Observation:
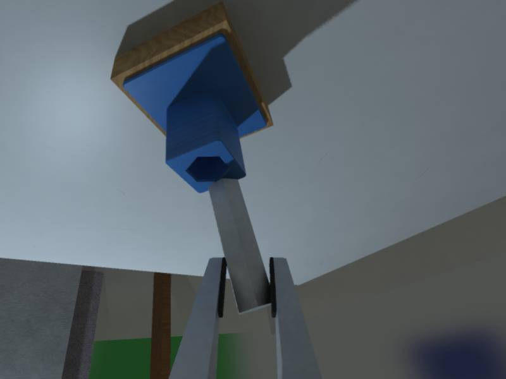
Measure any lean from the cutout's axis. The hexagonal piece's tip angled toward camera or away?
toward

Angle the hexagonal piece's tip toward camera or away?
away

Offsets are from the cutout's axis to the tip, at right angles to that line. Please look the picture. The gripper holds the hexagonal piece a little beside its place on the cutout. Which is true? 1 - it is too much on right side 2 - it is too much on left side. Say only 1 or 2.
1

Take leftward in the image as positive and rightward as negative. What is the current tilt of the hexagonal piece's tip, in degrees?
7.4°

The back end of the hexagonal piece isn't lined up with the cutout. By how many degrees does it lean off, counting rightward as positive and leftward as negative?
+7.4°

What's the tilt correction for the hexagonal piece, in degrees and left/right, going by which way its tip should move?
7.4° right

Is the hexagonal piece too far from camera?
Yes

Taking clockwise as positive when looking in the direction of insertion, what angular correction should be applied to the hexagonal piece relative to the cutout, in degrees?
-23.1°

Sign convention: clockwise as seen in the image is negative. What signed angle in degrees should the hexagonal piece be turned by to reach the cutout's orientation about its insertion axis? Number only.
23.1

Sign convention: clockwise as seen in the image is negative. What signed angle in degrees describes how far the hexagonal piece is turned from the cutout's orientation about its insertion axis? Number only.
-23.1
